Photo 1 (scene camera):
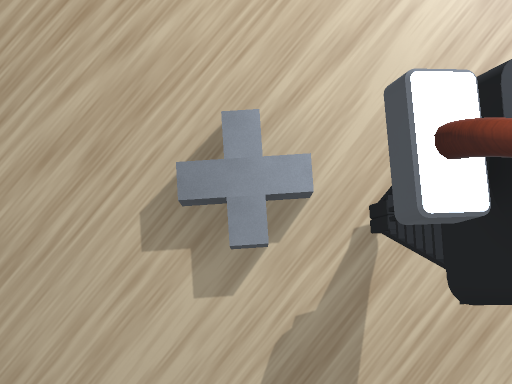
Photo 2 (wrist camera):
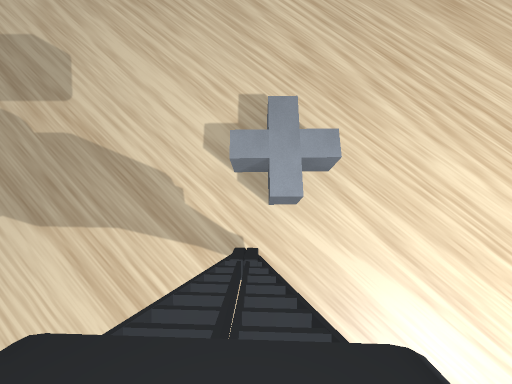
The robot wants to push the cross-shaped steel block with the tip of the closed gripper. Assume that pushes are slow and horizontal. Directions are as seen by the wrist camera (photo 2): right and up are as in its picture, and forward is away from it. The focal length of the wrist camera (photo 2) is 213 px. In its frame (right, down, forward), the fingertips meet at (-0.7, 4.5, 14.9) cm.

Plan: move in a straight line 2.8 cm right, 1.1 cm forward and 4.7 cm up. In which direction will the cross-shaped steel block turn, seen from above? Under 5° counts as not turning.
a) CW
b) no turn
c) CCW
c
